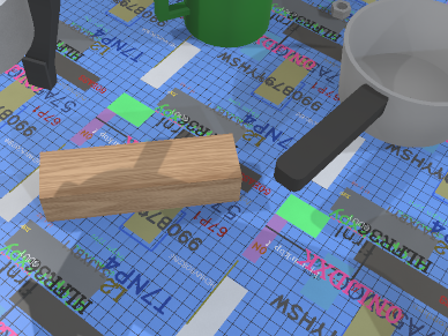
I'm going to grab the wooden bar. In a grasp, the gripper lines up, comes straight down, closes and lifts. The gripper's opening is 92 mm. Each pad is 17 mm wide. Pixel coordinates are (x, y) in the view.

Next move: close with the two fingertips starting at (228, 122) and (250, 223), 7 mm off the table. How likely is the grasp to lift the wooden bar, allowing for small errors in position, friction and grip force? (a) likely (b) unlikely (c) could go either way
a
